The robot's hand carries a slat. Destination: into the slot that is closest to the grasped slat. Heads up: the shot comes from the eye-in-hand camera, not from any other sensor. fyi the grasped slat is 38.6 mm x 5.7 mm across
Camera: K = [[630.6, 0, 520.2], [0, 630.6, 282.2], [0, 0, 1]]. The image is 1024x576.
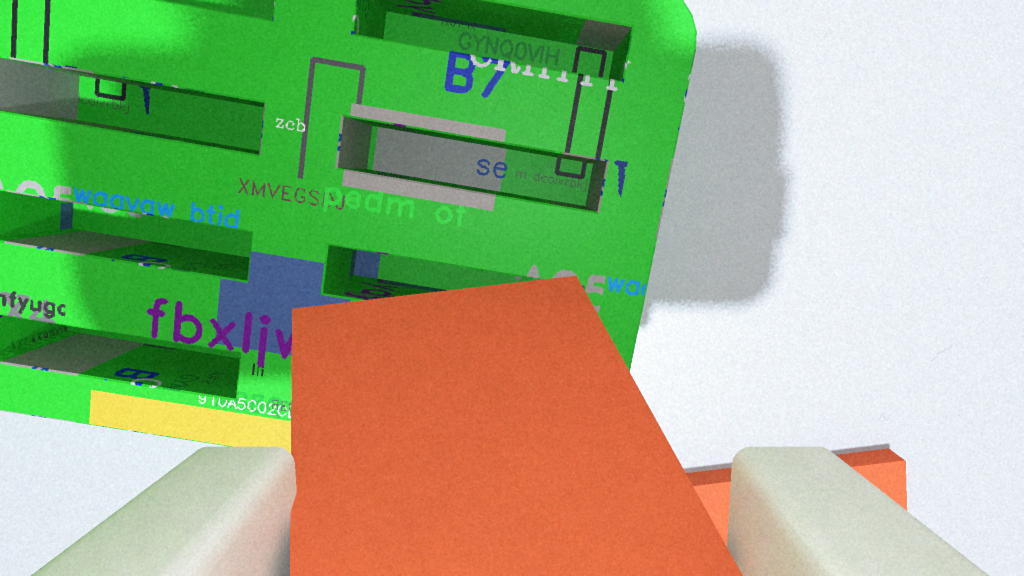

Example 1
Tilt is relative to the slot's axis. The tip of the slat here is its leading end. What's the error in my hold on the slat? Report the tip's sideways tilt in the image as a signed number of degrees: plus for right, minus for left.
-15°
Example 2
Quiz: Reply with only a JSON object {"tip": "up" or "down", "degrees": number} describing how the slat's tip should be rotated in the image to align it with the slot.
{"tip": "down", "degrees": 28}
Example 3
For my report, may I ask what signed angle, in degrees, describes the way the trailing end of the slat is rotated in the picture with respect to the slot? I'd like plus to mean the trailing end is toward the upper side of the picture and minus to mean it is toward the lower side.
-28°
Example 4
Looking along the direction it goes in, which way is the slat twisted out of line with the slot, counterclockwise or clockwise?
It's twisted 10° counterclockwise out of line.
